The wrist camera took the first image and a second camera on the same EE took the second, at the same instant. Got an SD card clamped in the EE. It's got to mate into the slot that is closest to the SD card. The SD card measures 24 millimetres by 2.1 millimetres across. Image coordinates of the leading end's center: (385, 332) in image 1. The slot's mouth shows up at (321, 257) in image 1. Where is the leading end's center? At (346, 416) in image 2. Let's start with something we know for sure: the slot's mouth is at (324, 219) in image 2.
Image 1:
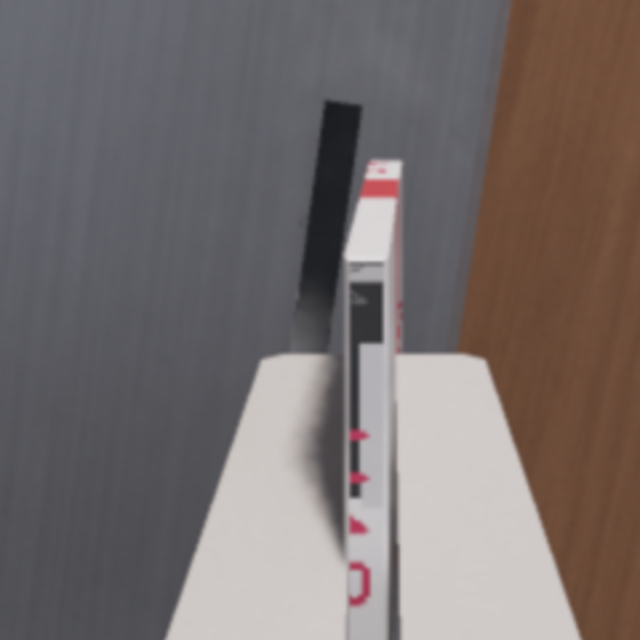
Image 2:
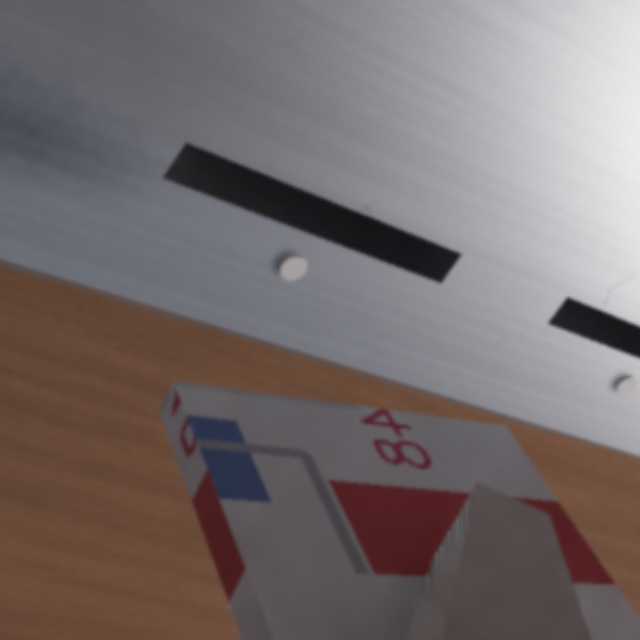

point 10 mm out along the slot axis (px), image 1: (318, 285)
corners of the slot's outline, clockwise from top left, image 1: (324, 99), (362, 105), (319, 411), (282, 406)
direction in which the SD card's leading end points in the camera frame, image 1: [0.04, -0.15, 0.99]
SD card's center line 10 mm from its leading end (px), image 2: (405, 525)
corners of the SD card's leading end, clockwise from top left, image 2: (172, 378), (504, 423), (490, 448), (158, 408)
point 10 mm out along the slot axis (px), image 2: (370, 299)
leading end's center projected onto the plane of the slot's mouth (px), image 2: (274, 268)
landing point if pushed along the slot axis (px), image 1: (382, 280)

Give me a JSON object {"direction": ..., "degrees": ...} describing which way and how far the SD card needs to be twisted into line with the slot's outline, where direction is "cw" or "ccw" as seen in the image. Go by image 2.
{"direction": "cw", "degrees": 8.1}

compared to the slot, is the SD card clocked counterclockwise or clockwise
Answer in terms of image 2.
counterclockwise

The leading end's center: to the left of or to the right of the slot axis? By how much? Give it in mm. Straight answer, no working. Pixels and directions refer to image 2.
left, 4.8 mm

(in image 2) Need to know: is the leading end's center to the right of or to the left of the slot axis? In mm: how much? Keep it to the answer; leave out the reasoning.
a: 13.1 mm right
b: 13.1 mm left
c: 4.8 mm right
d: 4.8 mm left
d

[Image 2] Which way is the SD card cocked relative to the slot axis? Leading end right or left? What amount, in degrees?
left, 1.8°

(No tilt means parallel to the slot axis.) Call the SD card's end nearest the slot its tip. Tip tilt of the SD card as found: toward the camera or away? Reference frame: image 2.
As found, the tip is tilted 1.8° away from the camera.

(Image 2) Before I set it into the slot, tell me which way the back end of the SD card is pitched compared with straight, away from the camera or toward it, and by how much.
Toward the camera by 1.8°

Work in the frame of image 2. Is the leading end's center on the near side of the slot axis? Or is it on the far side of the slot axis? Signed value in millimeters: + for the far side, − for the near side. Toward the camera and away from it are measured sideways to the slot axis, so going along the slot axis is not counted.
1.9
